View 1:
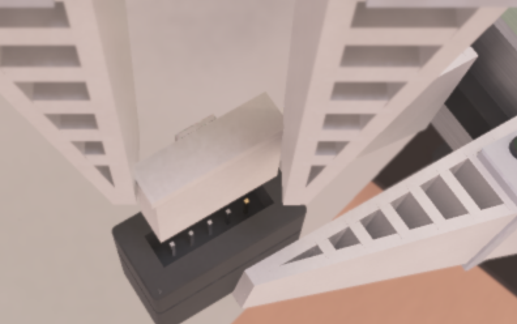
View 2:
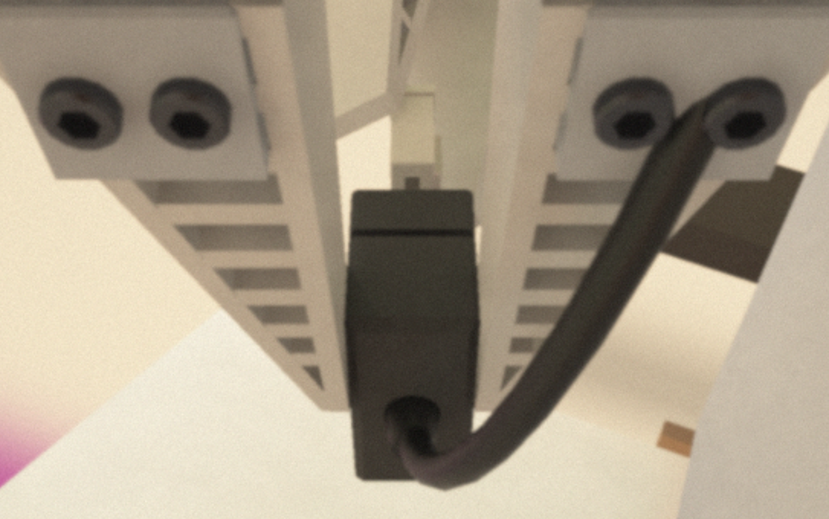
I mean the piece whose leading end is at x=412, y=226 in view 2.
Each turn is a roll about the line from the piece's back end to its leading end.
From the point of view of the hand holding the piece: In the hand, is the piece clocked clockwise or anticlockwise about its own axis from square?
Anticlockwise
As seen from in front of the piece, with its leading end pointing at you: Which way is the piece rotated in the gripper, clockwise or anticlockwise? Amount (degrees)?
32° clockwise
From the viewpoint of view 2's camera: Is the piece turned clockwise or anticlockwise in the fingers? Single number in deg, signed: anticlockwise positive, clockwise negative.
-32
